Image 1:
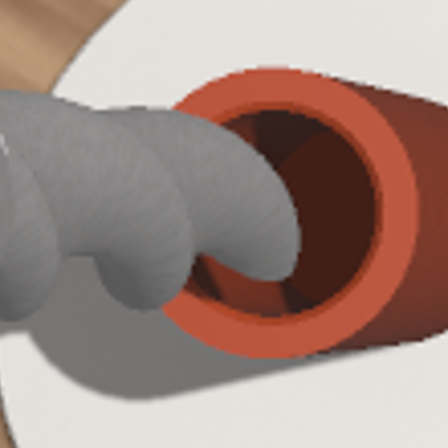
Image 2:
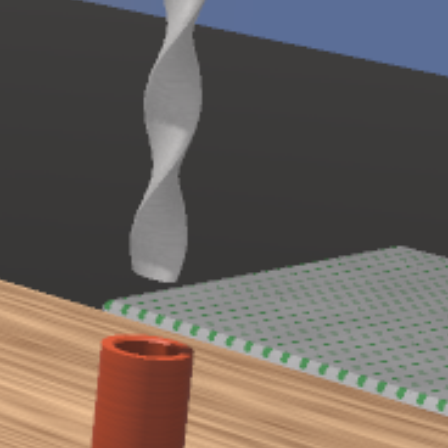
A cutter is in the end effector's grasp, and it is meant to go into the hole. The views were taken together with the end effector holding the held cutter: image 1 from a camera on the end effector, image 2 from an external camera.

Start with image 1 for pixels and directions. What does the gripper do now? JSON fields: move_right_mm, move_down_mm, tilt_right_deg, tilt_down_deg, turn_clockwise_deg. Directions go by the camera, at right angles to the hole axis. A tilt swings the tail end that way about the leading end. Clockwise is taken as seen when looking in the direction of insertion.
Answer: {"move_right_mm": 0.0, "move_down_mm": 0.0, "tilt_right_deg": 0, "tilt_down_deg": 0, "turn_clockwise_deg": 0}
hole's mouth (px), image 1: (269, 213)
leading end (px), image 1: (221, 210)
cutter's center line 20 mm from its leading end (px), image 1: (146, 209)
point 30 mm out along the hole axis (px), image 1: (165, 207)
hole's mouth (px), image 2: (147, 347)
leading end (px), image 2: (154, 276)
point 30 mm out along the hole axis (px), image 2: (162, 202)
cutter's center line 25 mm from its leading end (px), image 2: (167, 154)
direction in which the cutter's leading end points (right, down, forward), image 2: [-0.08, 0.98, 0.15]
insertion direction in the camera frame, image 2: [-0.08, 0.98, 0.16]
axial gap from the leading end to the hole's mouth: 14.8 mm
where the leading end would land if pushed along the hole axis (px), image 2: (147, 346)
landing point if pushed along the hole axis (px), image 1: (270, 213)

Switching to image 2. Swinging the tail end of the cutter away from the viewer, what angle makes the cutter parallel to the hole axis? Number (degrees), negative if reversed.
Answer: 0
